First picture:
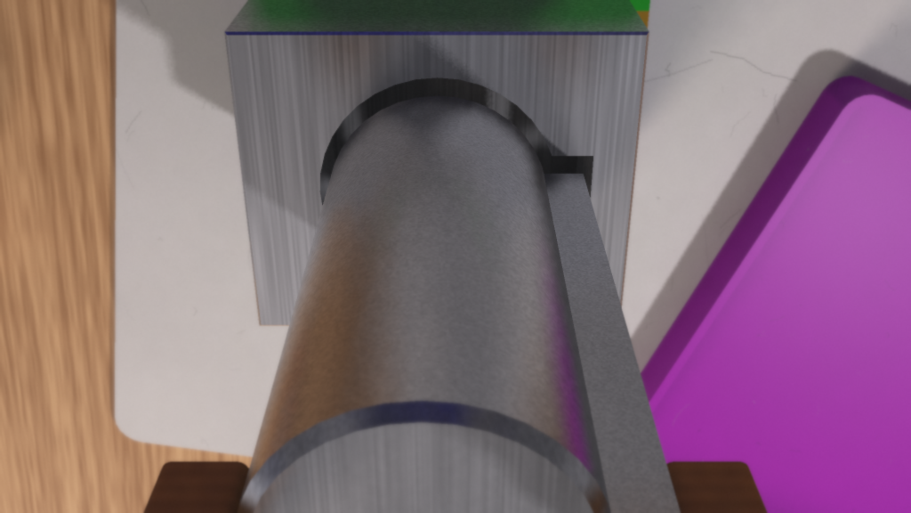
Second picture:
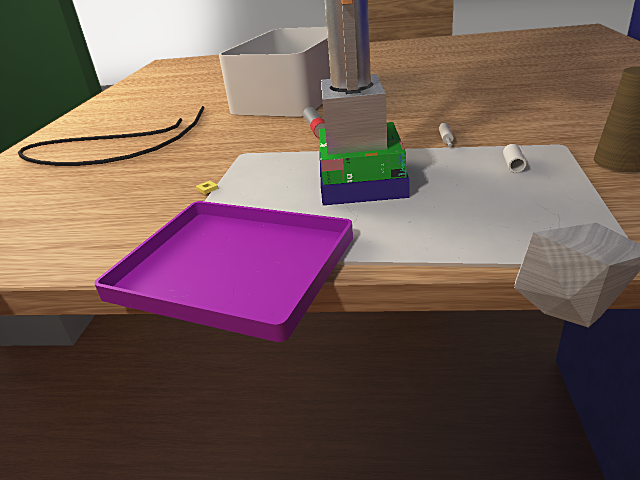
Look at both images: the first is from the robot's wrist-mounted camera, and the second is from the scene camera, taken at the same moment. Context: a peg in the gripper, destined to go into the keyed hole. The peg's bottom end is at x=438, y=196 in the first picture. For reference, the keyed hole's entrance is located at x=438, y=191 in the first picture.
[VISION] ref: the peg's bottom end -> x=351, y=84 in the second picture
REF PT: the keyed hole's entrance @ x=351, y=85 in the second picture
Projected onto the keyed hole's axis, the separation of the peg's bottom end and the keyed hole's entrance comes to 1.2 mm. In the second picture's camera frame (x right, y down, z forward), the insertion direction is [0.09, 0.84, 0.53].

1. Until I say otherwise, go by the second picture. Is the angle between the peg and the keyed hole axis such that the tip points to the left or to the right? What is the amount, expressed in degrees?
0°

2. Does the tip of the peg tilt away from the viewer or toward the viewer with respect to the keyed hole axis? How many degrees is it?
0°

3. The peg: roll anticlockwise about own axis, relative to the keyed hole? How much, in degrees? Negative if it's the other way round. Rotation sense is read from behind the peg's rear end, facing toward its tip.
0
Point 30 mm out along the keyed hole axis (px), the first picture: x=434, y=292
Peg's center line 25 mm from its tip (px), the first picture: x=435, y=278
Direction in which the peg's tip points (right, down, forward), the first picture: [0.00, -0.48, 0.88]
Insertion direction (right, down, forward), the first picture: [0.00, -0.49, 0.87]
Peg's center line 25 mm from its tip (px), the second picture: x=349, y=53
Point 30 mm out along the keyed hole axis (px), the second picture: x=349, y=47
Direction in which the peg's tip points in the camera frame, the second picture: [0.09, 0.84, 0.53]
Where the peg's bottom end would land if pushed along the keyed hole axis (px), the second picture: x=351, y=85
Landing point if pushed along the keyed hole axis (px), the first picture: x=438, y=193
